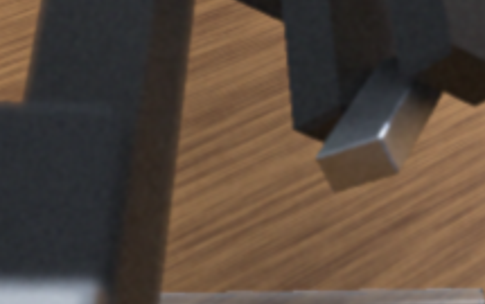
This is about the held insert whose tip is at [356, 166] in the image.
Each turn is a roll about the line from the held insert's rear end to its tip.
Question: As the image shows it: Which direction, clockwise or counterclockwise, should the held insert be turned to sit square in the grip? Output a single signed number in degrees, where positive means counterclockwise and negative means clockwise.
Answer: 9
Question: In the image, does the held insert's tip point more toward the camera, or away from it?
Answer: toward
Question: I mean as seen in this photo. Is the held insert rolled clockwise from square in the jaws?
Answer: yes
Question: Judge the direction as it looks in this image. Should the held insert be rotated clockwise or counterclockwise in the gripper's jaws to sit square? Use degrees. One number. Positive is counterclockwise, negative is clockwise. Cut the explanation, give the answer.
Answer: 9
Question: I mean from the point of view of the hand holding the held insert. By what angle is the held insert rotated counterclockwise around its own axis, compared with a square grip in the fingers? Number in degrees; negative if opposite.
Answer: 9
